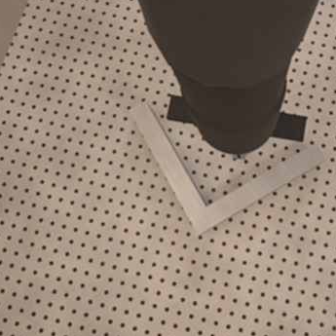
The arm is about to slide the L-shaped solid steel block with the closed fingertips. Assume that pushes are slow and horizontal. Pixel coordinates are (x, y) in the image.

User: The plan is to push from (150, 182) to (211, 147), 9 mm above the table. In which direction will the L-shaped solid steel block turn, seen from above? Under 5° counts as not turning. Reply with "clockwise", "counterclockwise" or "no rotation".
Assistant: clockwise
